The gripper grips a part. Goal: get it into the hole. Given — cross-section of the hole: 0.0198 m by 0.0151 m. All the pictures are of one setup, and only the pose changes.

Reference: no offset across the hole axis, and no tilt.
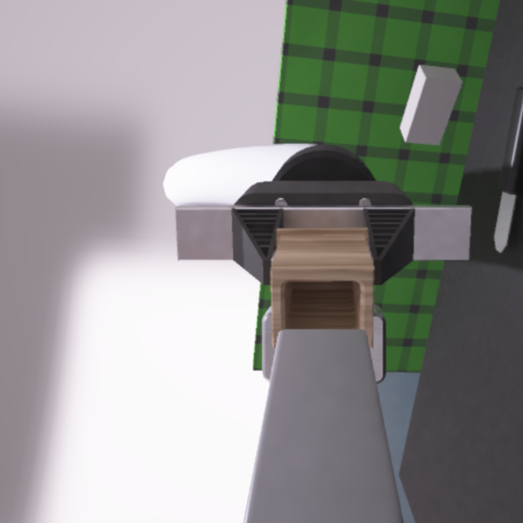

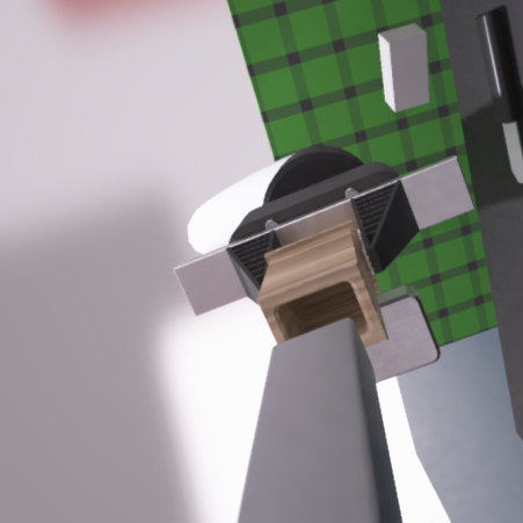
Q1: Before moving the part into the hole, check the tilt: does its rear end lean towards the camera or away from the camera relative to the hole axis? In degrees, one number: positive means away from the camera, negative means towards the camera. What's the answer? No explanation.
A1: 0

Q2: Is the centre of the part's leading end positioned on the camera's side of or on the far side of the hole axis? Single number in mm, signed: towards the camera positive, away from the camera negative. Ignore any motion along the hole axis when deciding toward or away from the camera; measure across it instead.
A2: 0
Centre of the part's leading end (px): [322, 359]
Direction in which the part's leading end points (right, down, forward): [0.00, -0.19, 0.98]

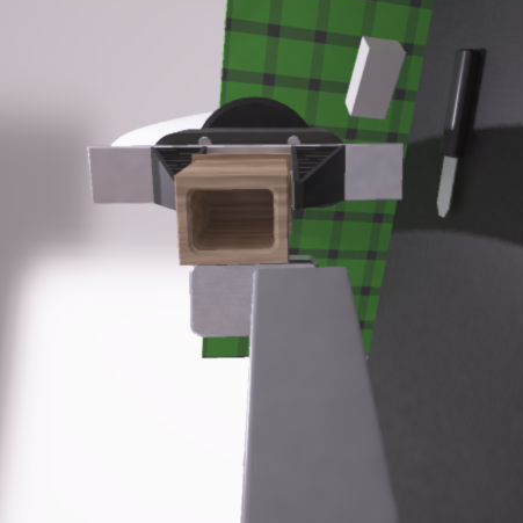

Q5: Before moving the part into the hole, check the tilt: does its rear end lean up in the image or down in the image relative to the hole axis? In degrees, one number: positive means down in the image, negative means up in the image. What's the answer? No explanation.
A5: +18

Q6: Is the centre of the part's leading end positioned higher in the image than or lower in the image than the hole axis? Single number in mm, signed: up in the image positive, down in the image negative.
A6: -10
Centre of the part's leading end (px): [301, 294]
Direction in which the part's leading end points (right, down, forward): [-0.08, -0.48, 0.87]

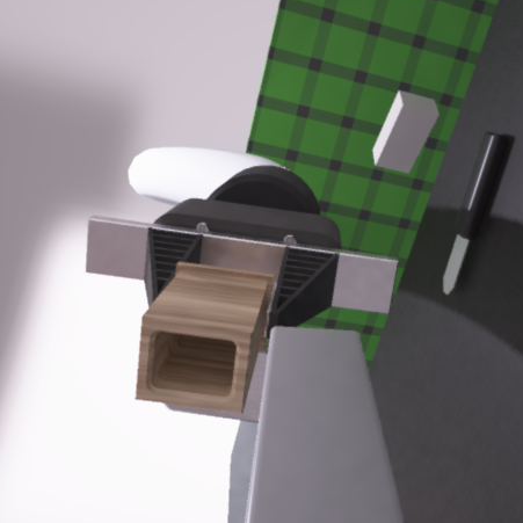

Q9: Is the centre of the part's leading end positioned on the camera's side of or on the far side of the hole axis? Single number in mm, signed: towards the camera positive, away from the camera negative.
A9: +18
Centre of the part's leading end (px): [313, 358]
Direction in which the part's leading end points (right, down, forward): [-0.04, -0.20, 0.98]

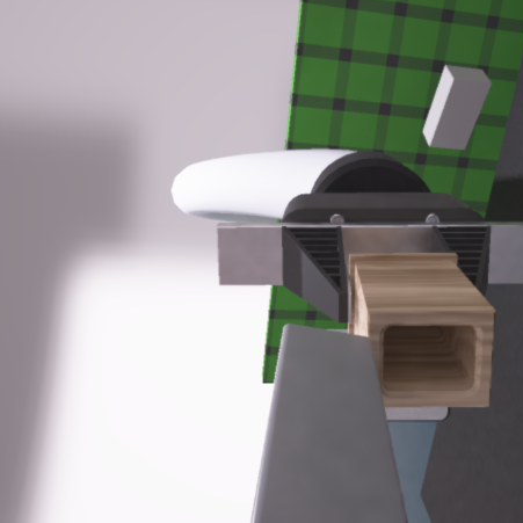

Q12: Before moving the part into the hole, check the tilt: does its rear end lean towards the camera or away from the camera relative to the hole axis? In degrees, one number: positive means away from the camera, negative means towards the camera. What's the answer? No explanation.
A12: 0

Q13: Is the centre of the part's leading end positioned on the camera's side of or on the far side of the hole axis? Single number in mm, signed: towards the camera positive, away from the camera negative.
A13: +6
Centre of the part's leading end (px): [322, 359]
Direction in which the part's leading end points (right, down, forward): [0.00, -0.19, 0.98]

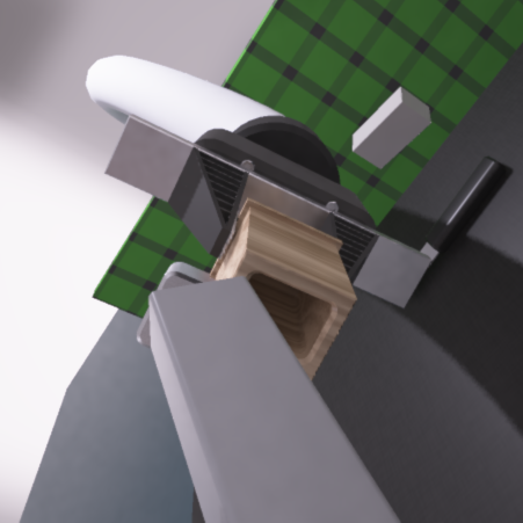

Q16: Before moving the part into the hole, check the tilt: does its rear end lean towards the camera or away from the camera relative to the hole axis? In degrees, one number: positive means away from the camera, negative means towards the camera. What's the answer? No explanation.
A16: +11

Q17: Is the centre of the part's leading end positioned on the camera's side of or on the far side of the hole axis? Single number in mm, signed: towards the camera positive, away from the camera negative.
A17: +6
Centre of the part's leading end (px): [199, 311]
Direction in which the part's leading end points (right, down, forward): [-0.45, -0.43, 0.78]

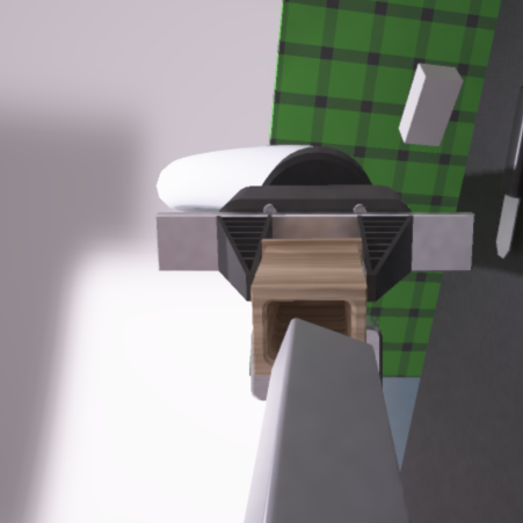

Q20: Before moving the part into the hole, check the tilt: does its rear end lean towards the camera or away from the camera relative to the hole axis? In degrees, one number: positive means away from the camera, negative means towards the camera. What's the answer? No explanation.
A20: 0

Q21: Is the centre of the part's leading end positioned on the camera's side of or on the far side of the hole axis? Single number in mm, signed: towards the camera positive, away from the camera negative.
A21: 0
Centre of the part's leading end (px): [322, 359]
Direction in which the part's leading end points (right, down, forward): [0.00, -0.19, 0.98]
